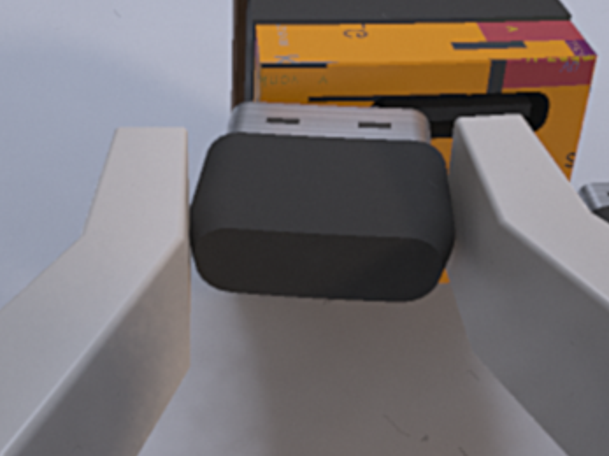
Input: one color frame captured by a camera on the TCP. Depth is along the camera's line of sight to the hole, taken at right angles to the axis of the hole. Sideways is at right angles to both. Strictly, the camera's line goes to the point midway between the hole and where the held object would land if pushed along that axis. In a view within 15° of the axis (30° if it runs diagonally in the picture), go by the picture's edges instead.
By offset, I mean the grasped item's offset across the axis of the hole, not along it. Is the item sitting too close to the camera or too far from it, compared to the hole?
Too close

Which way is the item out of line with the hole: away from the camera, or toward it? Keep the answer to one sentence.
It is out of line toward the camera.

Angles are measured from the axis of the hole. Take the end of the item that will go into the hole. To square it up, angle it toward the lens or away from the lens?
Toward the lens

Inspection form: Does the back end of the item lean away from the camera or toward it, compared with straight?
The back end leans 6.1° toward the camera.

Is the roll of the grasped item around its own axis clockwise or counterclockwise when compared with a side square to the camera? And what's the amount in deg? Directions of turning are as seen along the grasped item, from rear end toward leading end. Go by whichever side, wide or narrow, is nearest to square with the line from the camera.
1.4 deg counterclockwise
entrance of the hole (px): [460, 116]
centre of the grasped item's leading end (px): [329, 128]
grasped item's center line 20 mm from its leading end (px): [322, 206]
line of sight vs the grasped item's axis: 29.8 deg
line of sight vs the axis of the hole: 35.7 deg
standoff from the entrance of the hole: 3.8 mm
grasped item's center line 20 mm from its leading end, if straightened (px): [347, 213]
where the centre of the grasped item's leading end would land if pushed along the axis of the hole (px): [326, 115]
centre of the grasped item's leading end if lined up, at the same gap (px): [466, 129]
